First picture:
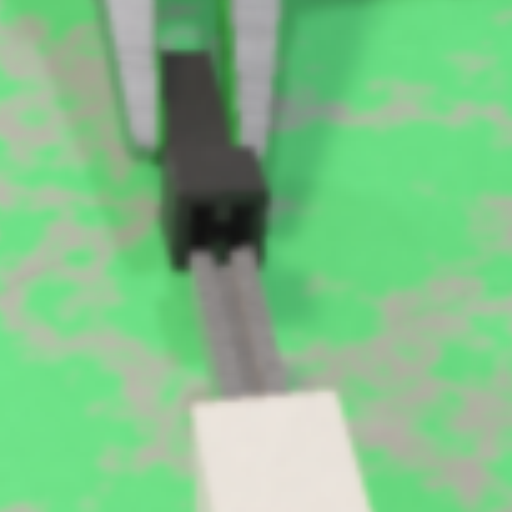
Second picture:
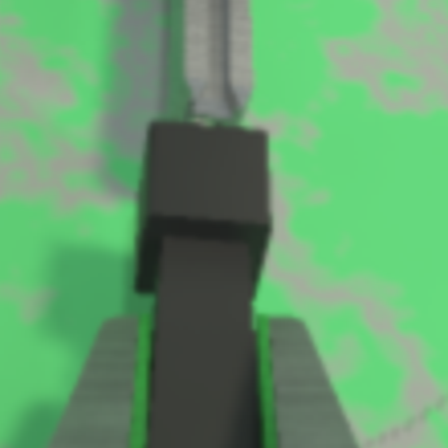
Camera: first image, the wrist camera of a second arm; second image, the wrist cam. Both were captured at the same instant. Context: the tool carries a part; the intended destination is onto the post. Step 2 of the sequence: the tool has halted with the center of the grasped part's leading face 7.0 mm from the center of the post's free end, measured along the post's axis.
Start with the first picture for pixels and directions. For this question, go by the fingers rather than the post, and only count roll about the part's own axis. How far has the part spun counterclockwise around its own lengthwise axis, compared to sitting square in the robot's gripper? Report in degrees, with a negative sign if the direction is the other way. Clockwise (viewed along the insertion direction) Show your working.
Across its leading end, its midline runs from (173, 232) to (268, 232)
Square in the fingers, that would run from (174, 227) to (267, 237)
So it's rolled about 8° clockwise
Final answer: -8

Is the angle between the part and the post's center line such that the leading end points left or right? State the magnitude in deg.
Right, 1 deg

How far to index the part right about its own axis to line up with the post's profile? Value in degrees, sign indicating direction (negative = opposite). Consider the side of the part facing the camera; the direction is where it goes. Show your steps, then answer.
Across its leading end, its midline runs from (173, 232) to (268, 232)
Matched to the post, that would run from (173, 237) to (268, 227)
So it's rolled about 6° right
Final answer: -6

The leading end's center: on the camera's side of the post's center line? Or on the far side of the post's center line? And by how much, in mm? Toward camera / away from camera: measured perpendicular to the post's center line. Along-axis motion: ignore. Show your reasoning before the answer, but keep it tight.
The first picture: leading end at (220, 232), post at (219, 270)
The second picture: leading end at (201, 162), post at (210, 118)
Let g be the gap along the axis, d the offset away from the first picture's camera, and s the offset to the right in the first picture
s ≈ 1.2 mm
In the first picture it looks 4.3 mm out along the axis: 0.57 g - 0.82 d = 4.3
In the second picture it looks 4.2 mm out along the axis: 0.68 g + 0.67 d - 0.3 s = 4.2
Solving: g = 7.0 mm, d = -0.3 mm
Final answer: Camera's side, 0.3 mm

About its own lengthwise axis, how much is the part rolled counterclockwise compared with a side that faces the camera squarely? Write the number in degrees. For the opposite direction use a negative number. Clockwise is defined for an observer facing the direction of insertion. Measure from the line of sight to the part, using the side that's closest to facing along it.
+19

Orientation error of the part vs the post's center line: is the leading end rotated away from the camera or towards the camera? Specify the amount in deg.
Towards, 3 deg

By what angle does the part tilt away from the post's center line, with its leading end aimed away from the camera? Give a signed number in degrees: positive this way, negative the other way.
-3

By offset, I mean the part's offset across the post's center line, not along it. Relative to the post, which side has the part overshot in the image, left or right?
Right

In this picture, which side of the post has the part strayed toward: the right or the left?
It has strayed toward the right.
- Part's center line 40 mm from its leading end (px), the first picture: (175, 88)
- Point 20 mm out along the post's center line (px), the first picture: (197, 181)
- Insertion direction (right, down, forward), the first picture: [0.03, 0.55, -0.84]
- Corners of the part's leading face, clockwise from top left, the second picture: (149, 116), (269, 127), (251, 206), (136, 196)
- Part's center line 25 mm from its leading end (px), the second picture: (201, 386)
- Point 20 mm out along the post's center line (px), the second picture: (211, 271)
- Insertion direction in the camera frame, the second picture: [0.00, -0.57, 0.82]
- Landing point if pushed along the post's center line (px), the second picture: (201, 112)
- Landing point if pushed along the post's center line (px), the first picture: (229, 265)
